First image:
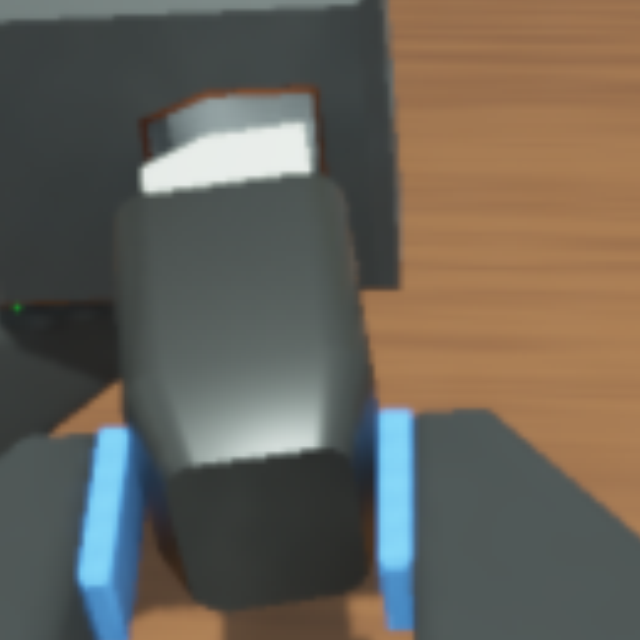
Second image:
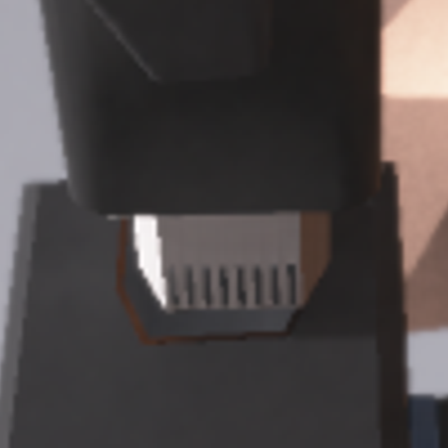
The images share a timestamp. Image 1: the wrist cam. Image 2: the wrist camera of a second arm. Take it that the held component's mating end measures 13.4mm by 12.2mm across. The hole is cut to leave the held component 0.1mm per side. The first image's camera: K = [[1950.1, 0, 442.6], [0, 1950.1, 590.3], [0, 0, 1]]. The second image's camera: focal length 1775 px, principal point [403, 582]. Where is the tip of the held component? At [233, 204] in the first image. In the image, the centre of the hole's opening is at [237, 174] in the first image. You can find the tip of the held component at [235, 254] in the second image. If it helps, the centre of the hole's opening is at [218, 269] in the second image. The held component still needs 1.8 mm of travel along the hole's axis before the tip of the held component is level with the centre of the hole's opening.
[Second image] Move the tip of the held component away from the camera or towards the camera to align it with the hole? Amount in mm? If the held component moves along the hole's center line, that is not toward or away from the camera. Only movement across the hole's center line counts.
away, 0.6 mm

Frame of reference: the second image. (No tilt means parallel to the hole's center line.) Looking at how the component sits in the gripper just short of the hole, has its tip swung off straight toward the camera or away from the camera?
Its tip has swung 6° toward the camera.

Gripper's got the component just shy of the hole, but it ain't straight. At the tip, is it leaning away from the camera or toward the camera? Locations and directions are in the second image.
Toward

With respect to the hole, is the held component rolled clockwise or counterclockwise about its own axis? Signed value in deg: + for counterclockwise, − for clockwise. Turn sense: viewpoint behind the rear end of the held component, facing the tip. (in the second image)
2

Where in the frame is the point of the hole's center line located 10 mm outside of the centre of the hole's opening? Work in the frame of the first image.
[230, 253]

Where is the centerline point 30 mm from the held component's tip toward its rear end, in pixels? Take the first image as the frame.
[265, 489]

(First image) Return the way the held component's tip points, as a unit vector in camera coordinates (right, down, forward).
[-0.14, -0.76, 0.63]

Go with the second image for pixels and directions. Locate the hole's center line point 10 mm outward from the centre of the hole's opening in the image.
[198, 165]

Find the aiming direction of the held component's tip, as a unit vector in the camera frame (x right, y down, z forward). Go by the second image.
[-0.01, 0.65, 0.76]

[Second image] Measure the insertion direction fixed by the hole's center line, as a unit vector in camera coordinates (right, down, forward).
[0.05, 0.55, 0.83]

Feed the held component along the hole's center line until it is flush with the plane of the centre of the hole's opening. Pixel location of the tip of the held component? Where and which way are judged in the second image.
[238, 272]

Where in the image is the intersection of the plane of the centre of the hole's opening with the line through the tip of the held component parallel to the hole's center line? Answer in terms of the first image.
[234, 190]
